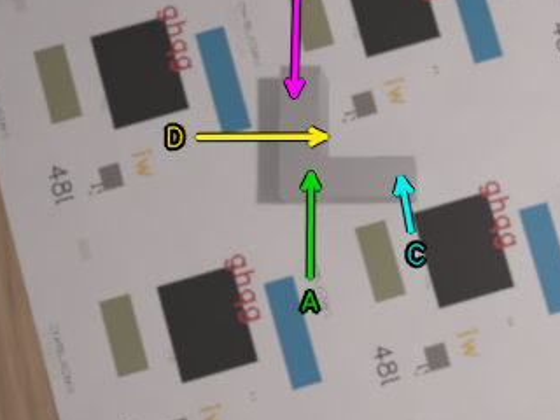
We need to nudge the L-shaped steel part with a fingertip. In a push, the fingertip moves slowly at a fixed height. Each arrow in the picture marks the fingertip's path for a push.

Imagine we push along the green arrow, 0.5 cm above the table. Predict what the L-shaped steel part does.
It slides, and turns clockwise by about 30° (seen from above).
